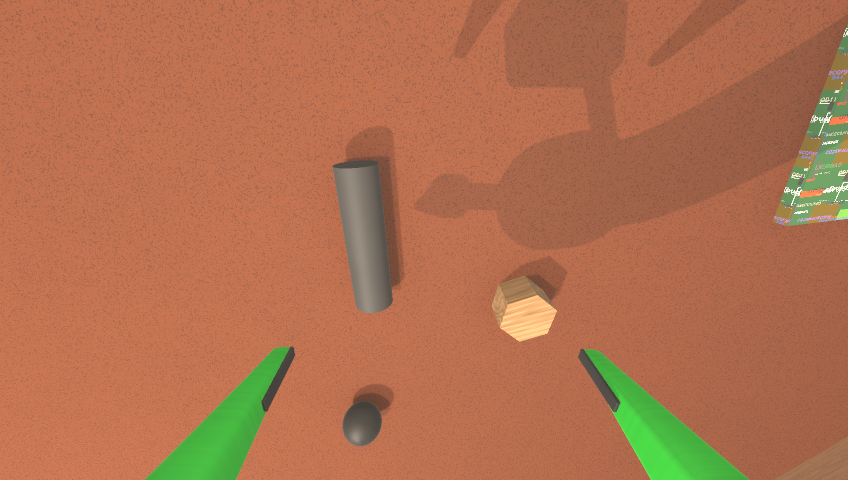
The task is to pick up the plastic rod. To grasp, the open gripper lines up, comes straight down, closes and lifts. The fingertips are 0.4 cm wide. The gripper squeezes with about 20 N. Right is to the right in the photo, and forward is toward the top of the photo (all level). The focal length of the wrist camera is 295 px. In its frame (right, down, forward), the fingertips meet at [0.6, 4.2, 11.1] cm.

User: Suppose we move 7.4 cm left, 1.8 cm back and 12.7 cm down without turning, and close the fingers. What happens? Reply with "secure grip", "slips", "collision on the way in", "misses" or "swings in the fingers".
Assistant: secure grip

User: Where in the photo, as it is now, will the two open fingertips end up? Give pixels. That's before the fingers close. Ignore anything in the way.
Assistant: [265, 248] and [402, 251]

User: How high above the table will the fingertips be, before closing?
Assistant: 1.6 cm
